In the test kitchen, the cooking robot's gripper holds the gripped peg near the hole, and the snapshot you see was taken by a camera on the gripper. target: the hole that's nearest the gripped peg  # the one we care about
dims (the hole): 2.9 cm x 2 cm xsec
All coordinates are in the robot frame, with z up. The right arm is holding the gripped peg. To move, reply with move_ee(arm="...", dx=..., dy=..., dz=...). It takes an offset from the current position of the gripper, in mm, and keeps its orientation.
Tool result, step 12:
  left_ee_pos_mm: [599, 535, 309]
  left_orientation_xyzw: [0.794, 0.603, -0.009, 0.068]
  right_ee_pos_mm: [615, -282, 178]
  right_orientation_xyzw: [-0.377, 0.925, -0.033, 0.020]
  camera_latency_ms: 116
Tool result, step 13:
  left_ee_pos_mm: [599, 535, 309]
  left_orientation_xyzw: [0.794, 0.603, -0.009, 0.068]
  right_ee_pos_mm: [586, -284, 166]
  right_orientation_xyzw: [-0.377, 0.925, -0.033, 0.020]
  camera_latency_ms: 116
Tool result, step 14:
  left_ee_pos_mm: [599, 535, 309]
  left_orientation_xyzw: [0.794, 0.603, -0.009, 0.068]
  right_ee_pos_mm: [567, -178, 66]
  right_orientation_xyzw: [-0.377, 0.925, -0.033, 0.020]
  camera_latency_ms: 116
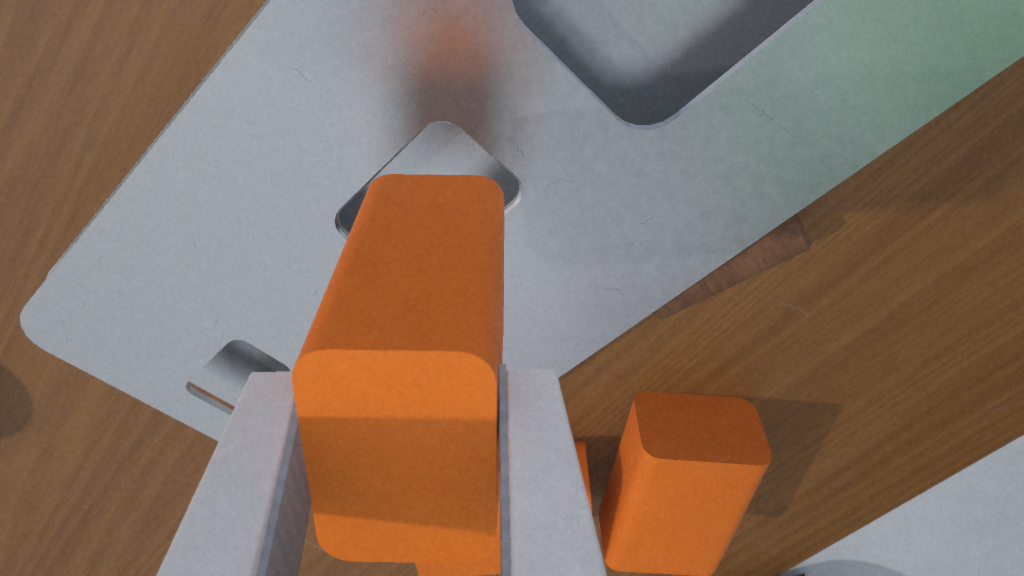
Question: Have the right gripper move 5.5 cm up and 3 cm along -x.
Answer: move_ee(arm="right", dx=-30, dy=0, dz=55)
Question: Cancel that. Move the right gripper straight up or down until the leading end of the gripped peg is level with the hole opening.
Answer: move_ee(arm="right", dx=0, dy=0, dz=-20)
